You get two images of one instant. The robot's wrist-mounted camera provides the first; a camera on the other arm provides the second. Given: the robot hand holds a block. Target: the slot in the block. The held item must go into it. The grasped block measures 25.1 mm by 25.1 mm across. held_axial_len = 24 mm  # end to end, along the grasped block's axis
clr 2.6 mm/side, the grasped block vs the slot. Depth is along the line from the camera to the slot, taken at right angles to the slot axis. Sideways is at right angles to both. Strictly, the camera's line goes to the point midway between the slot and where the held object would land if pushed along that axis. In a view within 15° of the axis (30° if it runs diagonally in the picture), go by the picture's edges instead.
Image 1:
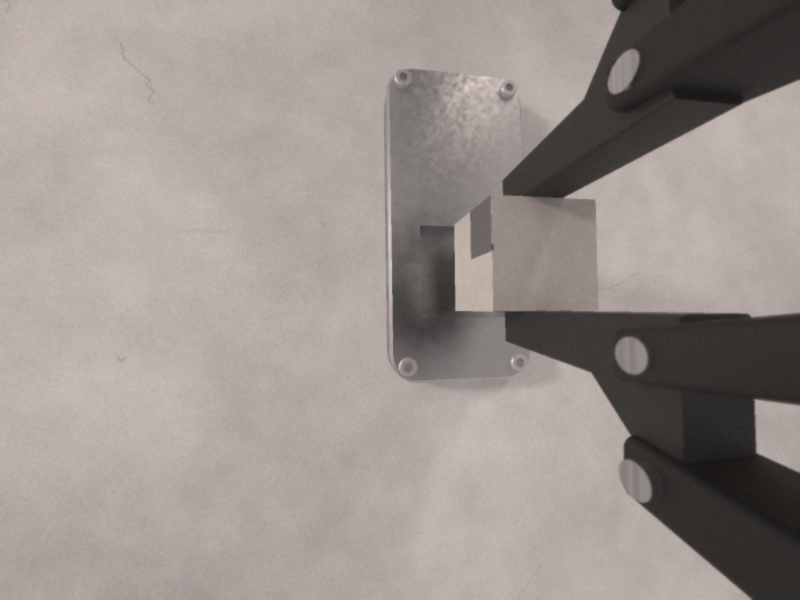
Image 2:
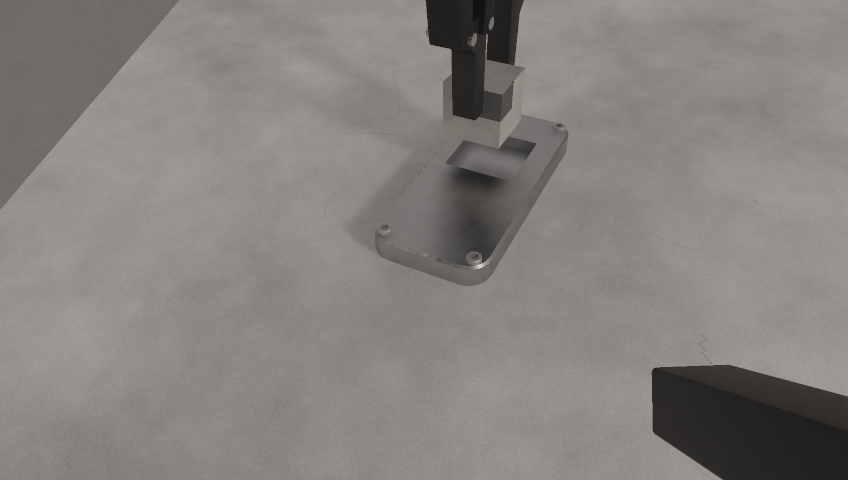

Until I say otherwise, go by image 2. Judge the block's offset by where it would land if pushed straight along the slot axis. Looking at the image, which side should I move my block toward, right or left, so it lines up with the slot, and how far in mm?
Right, 4.4 mm

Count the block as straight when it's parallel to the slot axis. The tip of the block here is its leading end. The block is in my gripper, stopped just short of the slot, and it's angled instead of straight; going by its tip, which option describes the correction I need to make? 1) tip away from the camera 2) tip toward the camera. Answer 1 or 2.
1

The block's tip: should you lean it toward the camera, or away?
away

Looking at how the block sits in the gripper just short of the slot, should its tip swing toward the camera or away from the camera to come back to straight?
Its tip should swing 2° away from the camera.

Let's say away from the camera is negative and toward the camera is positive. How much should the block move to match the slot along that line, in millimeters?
+2.4 mm
